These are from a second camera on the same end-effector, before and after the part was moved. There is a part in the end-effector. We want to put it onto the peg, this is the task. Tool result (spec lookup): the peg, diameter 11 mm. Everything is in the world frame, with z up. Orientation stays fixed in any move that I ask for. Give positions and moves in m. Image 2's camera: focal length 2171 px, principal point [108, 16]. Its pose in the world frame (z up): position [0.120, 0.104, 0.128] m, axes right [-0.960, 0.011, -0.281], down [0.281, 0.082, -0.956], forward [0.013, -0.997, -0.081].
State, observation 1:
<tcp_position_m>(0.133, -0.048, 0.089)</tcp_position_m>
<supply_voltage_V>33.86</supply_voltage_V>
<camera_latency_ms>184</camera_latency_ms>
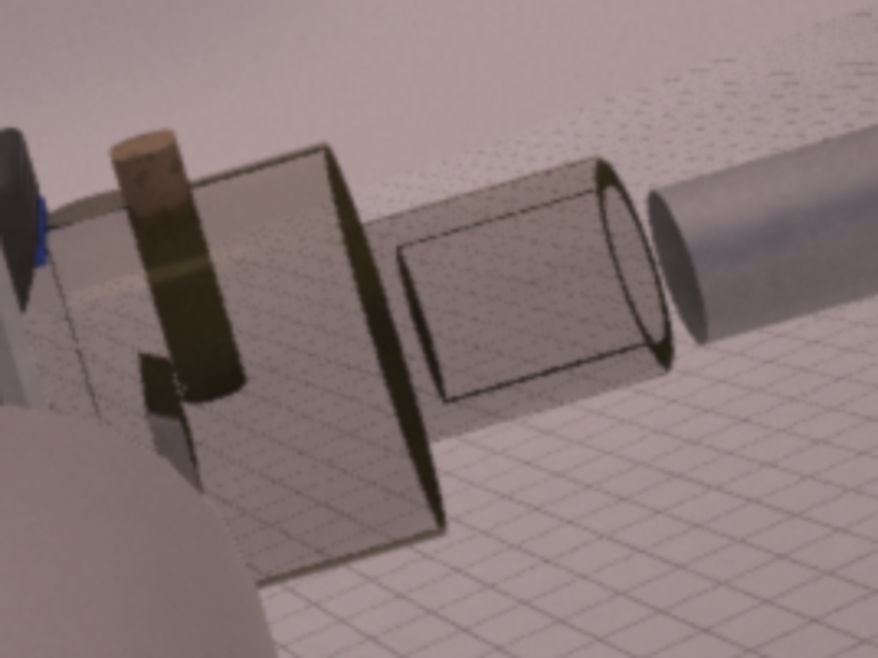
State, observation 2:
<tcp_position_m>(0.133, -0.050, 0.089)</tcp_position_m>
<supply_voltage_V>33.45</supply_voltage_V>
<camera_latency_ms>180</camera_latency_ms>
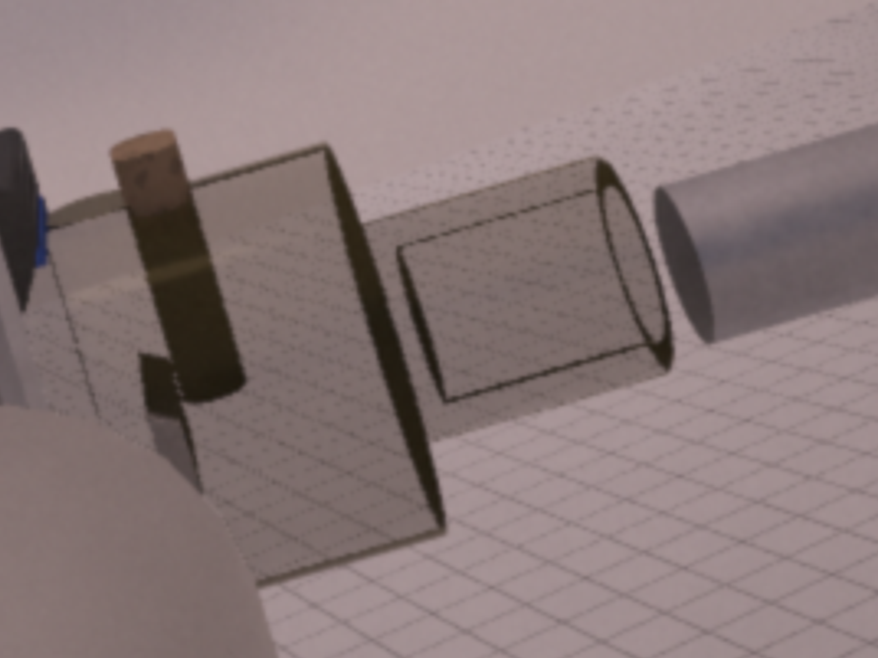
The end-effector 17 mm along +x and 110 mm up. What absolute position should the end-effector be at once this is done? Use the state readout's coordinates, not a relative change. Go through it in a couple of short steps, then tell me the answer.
Now at (0.133, -0.050, 0.089)
Move by (0.017, 0.000, 0.110)
x: 0.133 + 0.017 = 0.150
y: -0.050 + 0.000 = -0.050
z: 0.089 + 0.110 = 0.199
Final answer: (0.150, -0.050, 0.199)

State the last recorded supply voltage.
33.45 V
